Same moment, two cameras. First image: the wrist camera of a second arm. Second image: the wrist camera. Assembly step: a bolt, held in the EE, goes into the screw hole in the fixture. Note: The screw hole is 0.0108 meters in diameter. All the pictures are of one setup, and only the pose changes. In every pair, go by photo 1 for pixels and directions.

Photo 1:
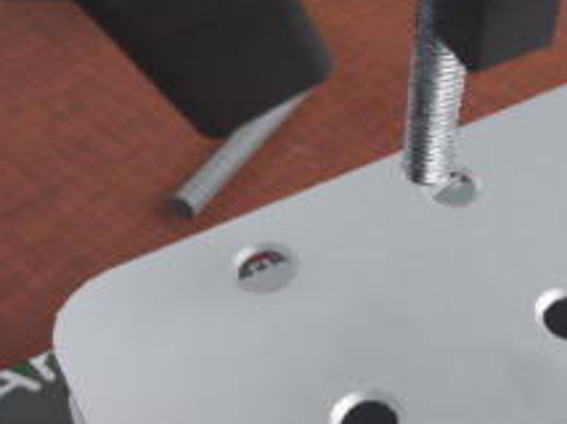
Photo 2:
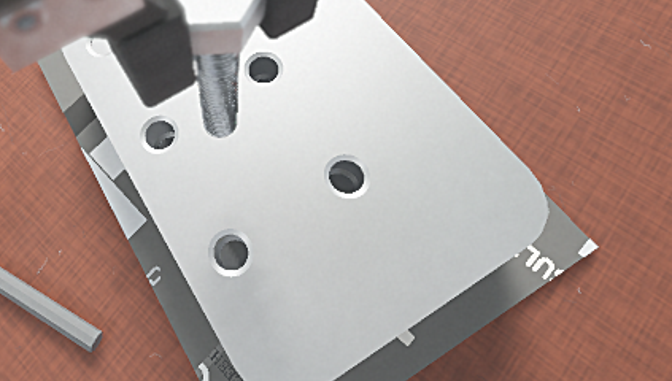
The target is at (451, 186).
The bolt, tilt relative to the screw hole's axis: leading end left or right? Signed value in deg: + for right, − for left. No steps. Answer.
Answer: -3
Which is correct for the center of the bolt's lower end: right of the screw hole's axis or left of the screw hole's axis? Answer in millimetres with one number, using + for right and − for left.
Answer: -5.3
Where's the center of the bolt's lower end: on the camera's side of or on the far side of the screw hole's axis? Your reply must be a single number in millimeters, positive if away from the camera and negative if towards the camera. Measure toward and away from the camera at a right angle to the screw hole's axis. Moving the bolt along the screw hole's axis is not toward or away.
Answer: -24.5
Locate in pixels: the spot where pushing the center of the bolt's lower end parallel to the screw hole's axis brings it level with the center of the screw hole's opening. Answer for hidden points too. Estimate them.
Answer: (424, 267)

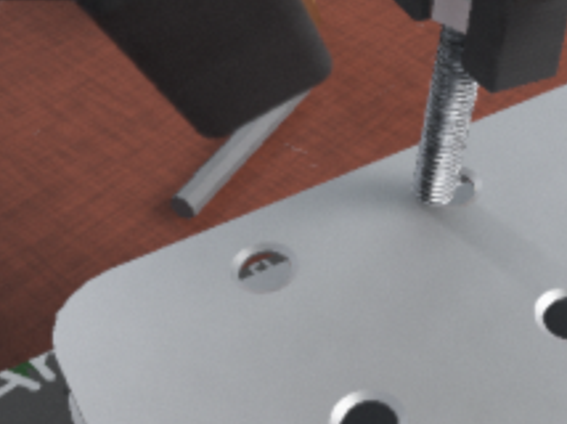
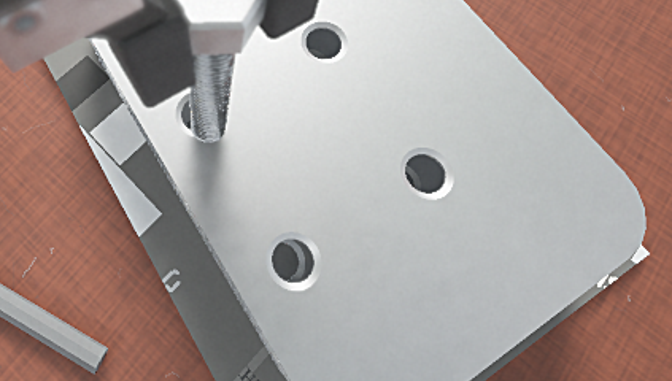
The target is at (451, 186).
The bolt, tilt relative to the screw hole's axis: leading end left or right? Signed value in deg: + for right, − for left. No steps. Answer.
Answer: -7
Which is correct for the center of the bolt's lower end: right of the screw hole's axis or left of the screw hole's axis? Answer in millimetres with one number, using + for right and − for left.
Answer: -4.1
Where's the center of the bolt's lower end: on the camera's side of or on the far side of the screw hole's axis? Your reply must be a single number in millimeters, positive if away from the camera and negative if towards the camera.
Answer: -2.6
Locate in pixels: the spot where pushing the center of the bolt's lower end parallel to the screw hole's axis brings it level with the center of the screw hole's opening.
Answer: (433, 193)

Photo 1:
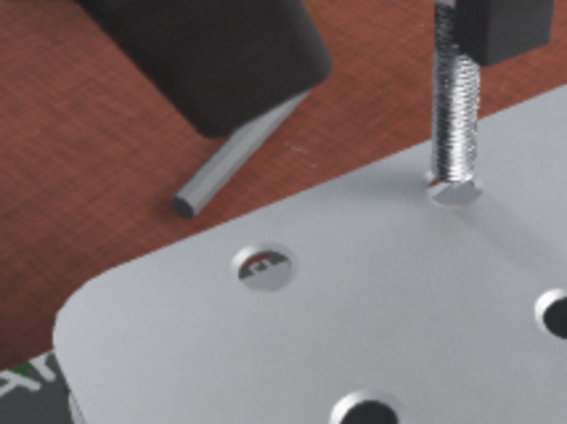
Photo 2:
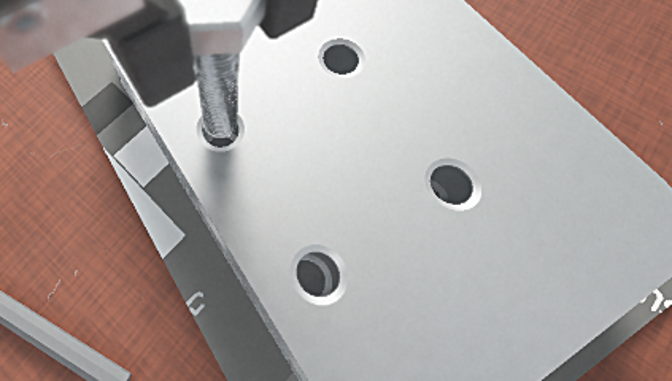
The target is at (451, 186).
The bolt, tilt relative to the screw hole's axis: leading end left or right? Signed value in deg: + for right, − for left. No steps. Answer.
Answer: 0
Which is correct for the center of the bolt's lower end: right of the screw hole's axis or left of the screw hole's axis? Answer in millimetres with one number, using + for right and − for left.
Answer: 0.0
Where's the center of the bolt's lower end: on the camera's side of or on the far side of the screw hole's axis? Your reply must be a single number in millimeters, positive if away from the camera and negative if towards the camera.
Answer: 0.0
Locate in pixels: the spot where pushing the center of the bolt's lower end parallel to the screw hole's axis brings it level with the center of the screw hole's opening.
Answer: (451, 186)

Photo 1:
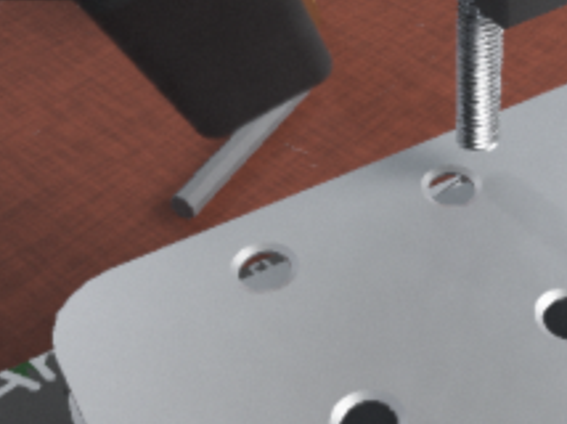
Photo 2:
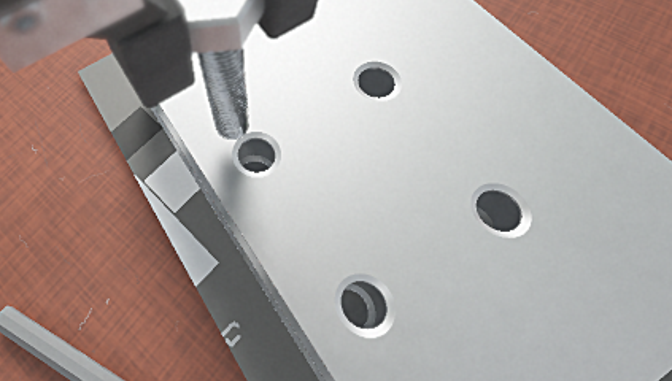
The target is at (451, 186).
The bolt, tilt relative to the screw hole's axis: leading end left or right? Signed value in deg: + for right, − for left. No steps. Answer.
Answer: +2
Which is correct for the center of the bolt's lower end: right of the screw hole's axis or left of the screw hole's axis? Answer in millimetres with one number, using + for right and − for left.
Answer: +5.3
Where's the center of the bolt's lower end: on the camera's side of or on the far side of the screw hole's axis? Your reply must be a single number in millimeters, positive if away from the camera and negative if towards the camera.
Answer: +7.0
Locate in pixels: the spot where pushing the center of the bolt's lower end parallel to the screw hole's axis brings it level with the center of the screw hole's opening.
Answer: (475, 165)

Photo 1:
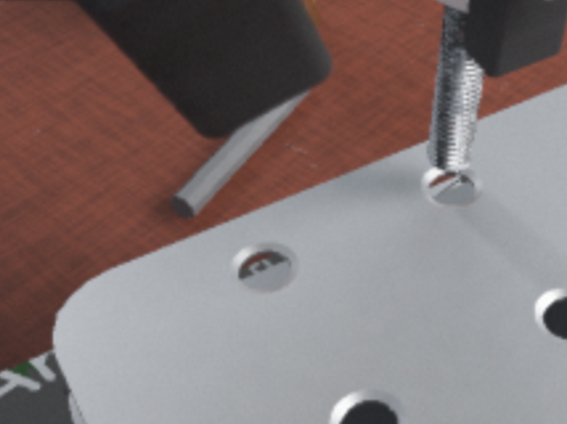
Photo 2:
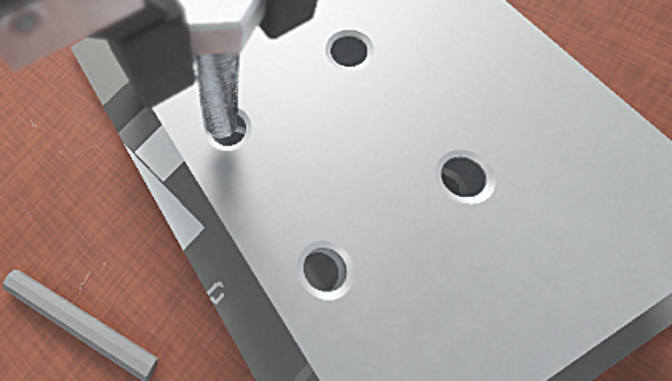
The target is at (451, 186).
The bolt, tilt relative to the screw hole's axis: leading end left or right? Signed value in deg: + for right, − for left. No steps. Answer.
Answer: -4
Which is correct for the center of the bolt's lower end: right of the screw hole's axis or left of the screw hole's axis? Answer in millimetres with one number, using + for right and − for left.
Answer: -0.9
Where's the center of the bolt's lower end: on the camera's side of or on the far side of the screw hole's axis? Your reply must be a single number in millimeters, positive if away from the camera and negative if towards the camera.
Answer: +1.3
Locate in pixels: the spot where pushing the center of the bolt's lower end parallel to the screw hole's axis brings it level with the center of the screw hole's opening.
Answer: (447, 182)

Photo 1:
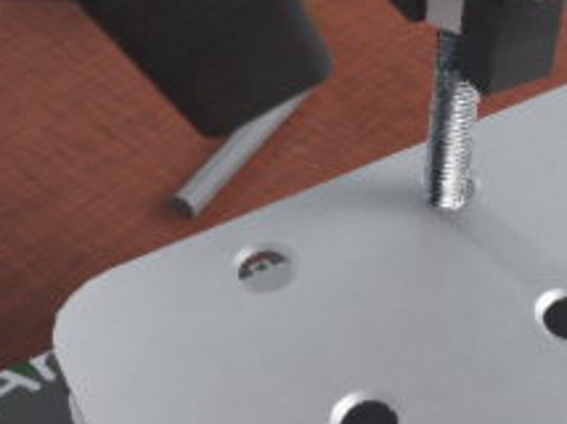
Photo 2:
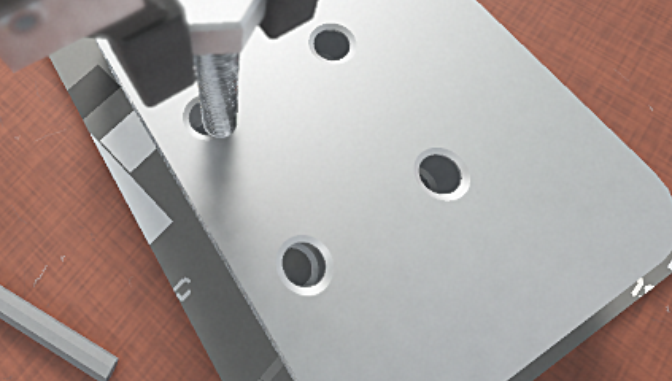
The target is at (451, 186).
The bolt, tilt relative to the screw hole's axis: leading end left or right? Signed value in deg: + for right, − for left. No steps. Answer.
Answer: -3
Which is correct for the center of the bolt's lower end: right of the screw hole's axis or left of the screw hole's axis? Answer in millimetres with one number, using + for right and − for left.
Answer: -1.7
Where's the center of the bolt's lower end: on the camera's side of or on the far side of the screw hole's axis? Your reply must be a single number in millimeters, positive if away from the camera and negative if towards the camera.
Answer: -3.6
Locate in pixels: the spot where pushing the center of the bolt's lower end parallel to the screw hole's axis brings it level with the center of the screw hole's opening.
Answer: (443, 197)
